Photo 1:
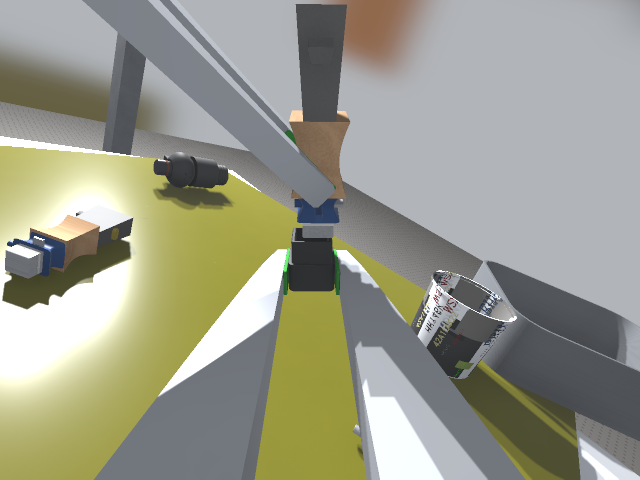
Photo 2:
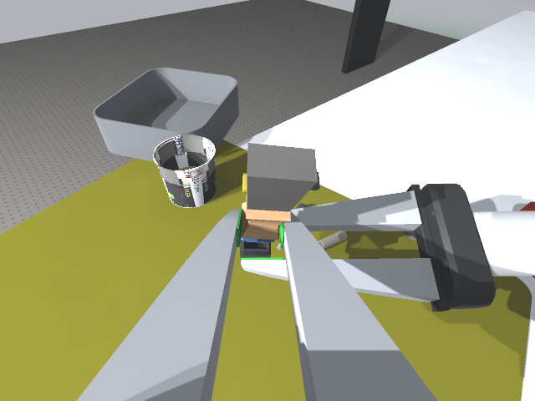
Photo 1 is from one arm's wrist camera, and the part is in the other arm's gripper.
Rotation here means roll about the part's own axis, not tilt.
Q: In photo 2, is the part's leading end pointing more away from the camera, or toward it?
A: away
